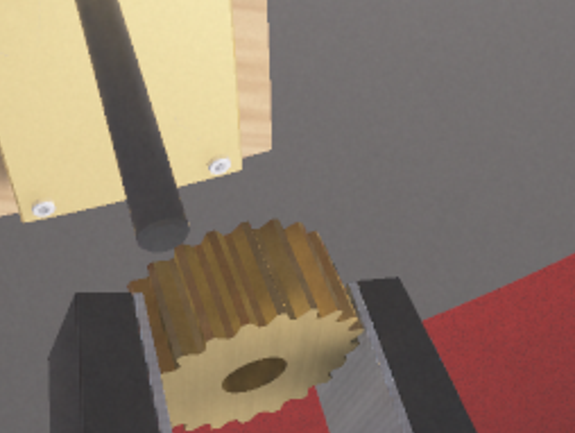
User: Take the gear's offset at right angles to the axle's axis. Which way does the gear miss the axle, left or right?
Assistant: right
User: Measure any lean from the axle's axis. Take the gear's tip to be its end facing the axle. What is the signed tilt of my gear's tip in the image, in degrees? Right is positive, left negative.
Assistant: -3°
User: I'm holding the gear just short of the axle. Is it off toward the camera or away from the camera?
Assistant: It's off toward the camera.
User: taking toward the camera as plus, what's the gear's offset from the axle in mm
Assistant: +3.2 mm
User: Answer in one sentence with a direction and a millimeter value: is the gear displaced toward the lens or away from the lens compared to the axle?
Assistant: It is displaced 3.2 mm toward the lens.
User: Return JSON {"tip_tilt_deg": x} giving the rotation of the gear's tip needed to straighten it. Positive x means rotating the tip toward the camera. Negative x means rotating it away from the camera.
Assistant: {"tip_tilt_deg": -2}
